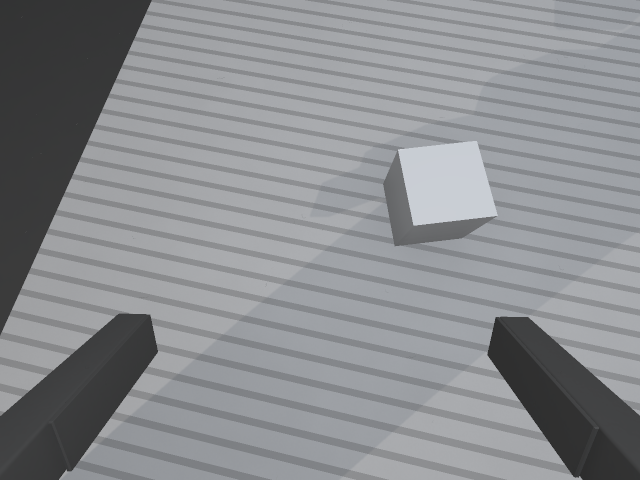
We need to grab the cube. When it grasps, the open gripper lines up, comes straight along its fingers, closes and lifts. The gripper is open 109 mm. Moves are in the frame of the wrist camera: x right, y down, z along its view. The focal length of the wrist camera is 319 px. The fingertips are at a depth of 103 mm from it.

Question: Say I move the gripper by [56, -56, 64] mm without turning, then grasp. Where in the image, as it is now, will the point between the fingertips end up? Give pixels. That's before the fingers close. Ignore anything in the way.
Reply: [427, 191]

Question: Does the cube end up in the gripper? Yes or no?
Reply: Yes
